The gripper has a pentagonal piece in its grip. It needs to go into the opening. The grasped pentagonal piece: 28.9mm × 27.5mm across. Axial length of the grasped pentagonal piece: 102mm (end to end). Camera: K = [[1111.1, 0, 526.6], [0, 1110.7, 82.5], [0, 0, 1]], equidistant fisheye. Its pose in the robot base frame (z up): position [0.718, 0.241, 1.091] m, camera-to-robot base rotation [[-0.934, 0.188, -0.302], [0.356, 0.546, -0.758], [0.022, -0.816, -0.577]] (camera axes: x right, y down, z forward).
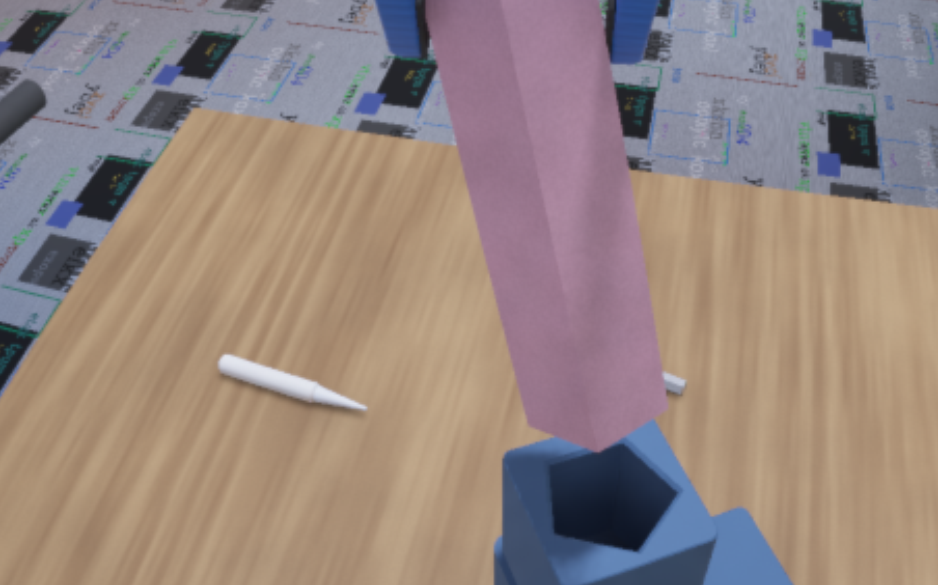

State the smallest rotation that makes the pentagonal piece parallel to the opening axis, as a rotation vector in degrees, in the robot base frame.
[-15, -7, 0]

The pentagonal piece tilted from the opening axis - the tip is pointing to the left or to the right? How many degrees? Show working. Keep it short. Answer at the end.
Tip at (598, 406)
50 mm back along its center line: (556, 203)
If it were straight, that would be at (617, 231)
The difference has a component of 66.0 px to the left
At about 5.55 px/mm, that's 66.0 / 5.55 = 11.9 mm
Its rear end leans asin(11.9 / 50) = 14° that way, so its tip points to the right
So: Right, 14°

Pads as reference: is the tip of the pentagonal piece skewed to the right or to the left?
Right

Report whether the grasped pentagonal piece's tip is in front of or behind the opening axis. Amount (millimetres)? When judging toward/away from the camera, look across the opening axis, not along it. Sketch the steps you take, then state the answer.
Tip at (598, 406), opening at (608, 494)
Gap along the axis ≈ 26.5 mm
Pushed straight in, it lands at (590, 478)
Its miss has a component of 14.2 px away from the viewer
Scale that way ≈ 3.63 px/mm
Offset = 14.2 / 3.63 = 3.9 mm
So: Behind, 3.9 mm

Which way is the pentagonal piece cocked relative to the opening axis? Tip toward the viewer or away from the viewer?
Toward

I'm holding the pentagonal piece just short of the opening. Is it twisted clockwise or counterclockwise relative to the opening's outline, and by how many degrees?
Clockwise, 23 degrees.

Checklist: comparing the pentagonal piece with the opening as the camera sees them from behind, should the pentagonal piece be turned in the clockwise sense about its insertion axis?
No

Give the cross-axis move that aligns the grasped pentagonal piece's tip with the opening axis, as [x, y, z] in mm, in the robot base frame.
[-2.0, 5.6, 0.0]

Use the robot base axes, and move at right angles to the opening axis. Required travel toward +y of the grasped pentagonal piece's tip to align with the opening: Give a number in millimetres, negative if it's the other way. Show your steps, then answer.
Move to the right ≈ 4.5 mm, along [-0.87, 0.49, 0.00]
Move away from the viewer ≈ -3.9 mm, along [-0.49, -0.87, 0.00]
y: 4.5 × 0.49 + -3.9 × -0.87 = 5.6 mm
So: 5.6

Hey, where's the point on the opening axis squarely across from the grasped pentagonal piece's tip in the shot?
(618, 423)

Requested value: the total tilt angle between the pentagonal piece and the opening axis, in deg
17°
